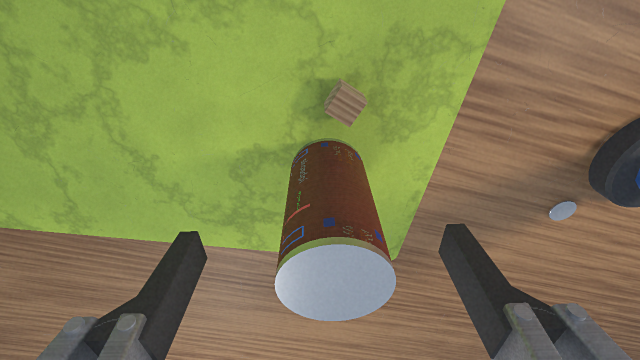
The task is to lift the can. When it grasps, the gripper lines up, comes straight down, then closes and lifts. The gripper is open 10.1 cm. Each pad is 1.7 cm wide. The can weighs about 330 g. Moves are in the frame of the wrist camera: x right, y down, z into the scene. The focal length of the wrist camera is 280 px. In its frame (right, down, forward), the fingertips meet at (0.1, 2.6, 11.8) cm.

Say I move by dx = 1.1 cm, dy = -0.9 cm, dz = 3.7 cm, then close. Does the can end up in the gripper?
No
